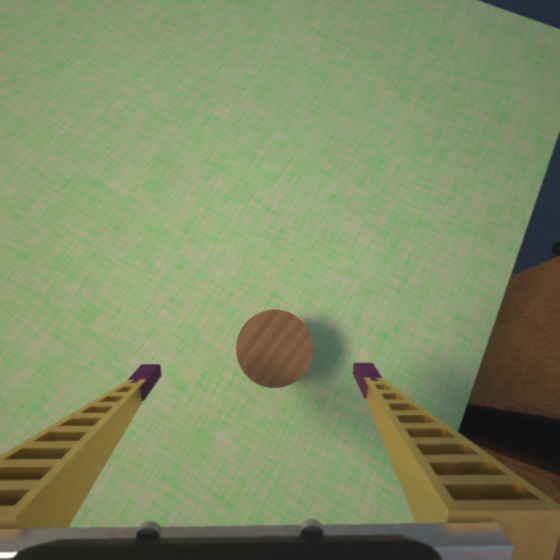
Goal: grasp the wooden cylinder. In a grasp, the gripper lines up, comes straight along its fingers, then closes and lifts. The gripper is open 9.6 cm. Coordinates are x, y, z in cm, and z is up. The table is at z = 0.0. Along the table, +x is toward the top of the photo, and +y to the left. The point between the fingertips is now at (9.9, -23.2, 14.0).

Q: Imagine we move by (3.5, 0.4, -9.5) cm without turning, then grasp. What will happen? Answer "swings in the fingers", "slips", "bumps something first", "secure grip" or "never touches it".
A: secure grip

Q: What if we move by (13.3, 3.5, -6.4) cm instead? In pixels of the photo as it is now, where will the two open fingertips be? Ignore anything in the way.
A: (165, 203) and (281, 203)

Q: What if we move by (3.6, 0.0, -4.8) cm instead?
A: (193, 316) and (332, 315)

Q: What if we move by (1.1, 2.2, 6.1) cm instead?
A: (26, 331) and (327, 329)

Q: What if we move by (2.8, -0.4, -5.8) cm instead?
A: (201, 329) and (335, 328)

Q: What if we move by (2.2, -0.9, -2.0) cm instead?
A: (193, 331) and (357, 330)

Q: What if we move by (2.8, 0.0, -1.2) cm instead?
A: (174, 318) and (344, 317)

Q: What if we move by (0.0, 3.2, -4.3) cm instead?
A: (135, 370) and (285, 369)

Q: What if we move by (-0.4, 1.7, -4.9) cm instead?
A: (162, 376) and (310, 375)
